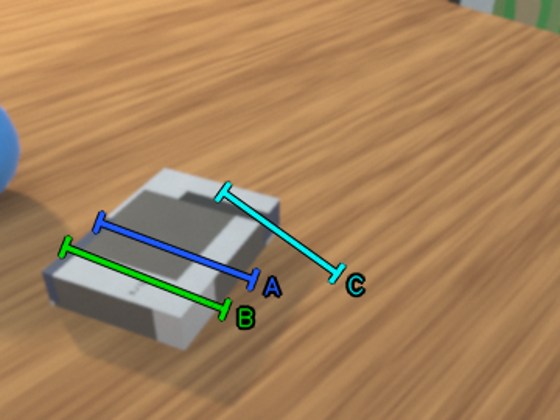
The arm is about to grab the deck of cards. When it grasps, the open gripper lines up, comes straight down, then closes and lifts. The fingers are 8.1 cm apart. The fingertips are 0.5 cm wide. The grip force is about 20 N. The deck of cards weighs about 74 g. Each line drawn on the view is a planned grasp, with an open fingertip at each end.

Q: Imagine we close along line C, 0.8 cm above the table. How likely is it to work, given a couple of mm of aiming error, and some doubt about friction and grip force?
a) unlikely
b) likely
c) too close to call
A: a
